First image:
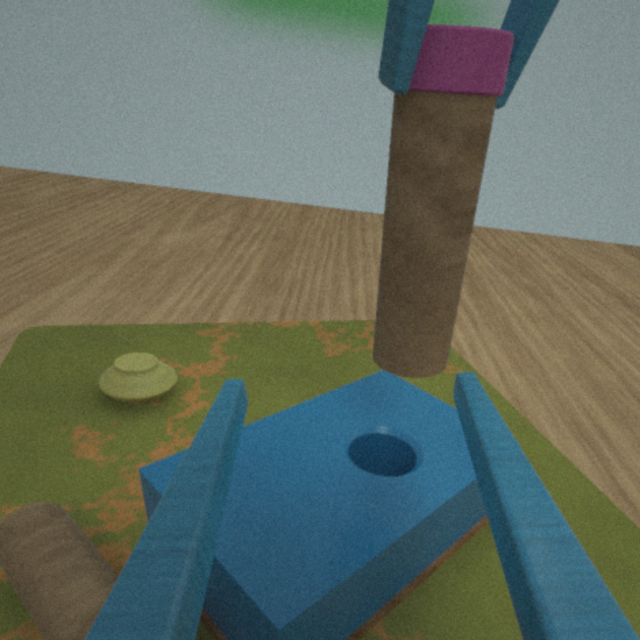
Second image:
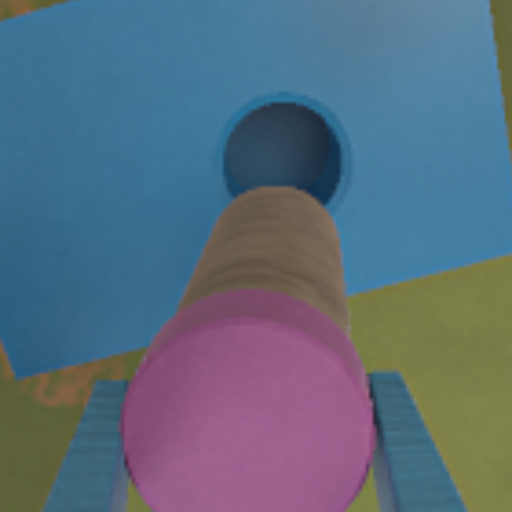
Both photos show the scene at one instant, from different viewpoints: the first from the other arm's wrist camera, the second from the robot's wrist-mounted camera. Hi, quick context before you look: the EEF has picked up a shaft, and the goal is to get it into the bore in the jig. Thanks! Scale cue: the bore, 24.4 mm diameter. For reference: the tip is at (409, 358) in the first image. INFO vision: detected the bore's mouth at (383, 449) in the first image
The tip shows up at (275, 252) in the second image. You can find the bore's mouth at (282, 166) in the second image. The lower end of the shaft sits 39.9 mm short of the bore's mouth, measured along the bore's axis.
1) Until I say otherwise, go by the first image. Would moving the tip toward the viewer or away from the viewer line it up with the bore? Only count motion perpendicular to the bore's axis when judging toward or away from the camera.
Away
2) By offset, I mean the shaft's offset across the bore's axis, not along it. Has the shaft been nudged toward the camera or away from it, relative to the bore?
Toward it
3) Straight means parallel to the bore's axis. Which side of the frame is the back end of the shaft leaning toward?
Left
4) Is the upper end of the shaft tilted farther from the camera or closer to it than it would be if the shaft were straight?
closer
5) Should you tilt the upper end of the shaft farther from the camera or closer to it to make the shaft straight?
farther
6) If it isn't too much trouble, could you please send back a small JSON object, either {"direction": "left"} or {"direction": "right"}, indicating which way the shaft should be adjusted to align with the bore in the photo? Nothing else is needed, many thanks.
{"direction": "left"}
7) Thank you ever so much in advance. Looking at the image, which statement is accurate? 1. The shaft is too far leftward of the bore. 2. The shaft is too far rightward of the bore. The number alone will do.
2
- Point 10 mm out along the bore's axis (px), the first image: (387, 426)
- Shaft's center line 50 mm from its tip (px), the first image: (435, 165)
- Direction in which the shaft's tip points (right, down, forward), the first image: [-0.05, 0.82, 0.57]
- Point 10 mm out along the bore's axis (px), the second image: (285, 175)
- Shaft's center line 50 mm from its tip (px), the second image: (259, 354)
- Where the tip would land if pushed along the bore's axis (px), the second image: (267, 204)
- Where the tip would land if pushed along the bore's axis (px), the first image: (388, 464)
